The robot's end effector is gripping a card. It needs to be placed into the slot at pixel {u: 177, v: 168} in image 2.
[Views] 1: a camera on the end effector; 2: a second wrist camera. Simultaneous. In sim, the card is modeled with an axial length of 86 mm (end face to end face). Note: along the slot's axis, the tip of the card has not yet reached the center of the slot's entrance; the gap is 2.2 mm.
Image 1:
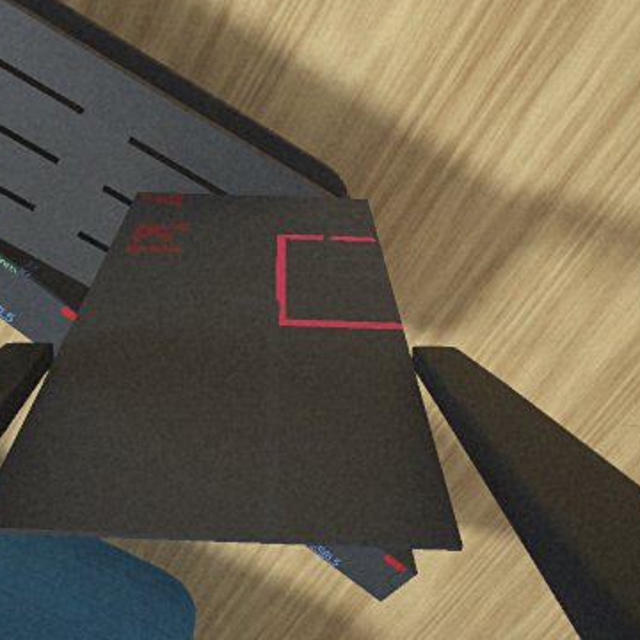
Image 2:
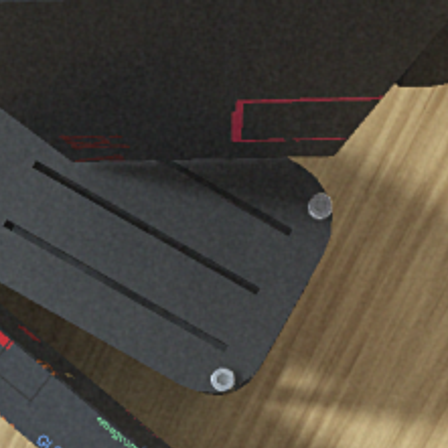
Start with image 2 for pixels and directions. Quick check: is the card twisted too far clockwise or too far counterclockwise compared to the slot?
counterclockwise
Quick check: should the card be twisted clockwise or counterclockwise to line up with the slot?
clockwise
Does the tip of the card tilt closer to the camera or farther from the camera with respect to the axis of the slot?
farther
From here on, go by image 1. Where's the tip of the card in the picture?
(252, 196)
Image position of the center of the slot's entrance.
(230, 198)
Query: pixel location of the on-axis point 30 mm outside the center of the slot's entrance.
(215, 242)
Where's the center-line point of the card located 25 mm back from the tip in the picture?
(246, 252)
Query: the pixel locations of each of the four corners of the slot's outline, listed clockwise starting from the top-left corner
(133, 137), (326, 251), (322, 257), (130, 143)
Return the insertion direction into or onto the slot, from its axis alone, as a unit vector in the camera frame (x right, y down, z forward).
[0.04, -0.30, 0.95]
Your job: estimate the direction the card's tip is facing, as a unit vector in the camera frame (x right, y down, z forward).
[0.03, -0.46, 0.89]
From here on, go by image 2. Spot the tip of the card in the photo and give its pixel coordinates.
(202, 157)
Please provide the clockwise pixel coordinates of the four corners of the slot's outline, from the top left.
(68, 101), (290, 227), (286, 235), (64, 108)
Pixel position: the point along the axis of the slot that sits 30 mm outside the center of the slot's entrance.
(161, 107)
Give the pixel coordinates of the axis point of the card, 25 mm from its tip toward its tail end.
(196, 132)
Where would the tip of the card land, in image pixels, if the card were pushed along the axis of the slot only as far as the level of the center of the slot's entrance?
(202, 160)
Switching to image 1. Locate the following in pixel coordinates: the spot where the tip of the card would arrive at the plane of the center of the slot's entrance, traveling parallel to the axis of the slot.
(252, 194)
